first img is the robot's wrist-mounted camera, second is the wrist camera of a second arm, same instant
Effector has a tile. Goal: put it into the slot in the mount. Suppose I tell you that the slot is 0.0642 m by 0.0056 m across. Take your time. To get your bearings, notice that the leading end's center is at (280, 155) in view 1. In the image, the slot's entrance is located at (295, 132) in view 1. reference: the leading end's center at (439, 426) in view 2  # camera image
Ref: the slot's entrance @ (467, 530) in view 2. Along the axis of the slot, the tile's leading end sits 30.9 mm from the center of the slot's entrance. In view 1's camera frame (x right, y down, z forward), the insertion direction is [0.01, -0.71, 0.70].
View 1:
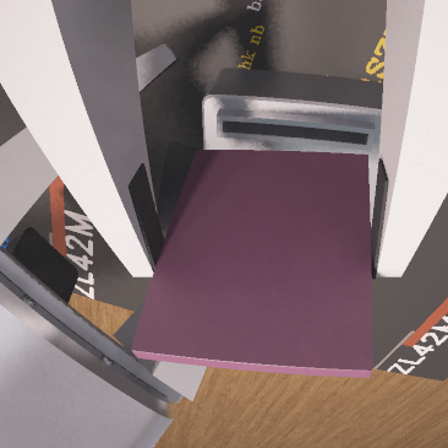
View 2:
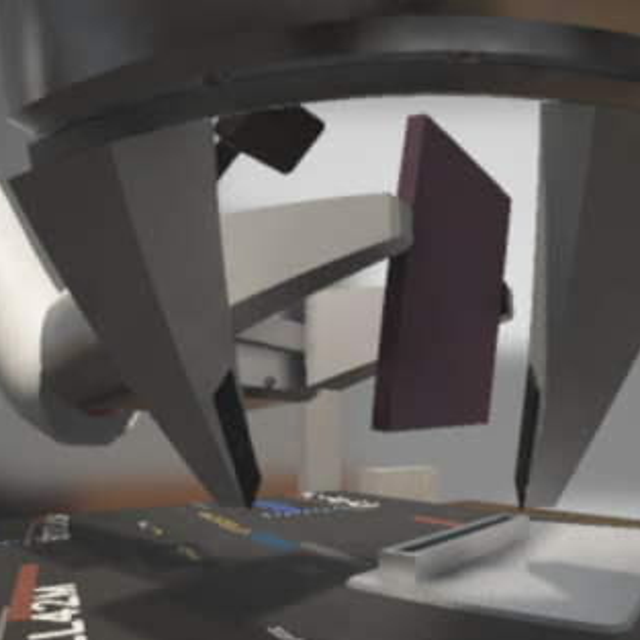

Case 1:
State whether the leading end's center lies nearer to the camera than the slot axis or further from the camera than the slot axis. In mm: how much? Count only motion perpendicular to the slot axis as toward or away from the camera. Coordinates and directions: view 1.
6.3 mm nearer
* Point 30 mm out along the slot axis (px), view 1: (291, 169)

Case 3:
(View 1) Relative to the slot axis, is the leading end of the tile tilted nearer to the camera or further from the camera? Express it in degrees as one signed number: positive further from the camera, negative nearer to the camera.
-9
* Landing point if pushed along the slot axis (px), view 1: (286, 118)
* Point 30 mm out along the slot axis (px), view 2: (466, 429)

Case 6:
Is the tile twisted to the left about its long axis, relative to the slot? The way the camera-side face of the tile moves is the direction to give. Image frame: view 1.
Yes

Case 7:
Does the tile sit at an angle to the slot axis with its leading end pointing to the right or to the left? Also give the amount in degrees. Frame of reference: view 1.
2 degrees right
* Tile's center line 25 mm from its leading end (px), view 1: (272, 205)

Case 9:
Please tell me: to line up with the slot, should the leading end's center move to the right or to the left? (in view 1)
Right

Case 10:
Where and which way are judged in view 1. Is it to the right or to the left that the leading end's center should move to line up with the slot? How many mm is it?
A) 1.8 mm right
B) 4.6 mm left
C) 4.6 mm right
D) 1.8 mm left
C
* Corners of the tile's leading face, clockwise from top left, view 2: (370, 430), (474, 421), (488, 423), (388, 433)
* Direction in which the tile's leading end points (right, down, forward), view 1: [0.06, -0.81, 0.59]
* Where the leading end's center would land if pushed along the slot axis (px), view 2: (440, 531)
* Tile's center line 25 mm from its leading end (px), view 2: (449, 340)

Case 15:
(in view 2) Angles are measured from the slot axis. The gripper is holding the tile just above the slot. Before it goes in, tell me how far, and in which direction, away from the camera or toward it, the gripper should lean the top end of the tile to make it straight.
7 degrees, away from the camera

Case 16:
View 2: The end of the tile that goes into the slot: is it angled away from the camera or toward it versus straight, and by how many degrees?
Away from the camera, 7°
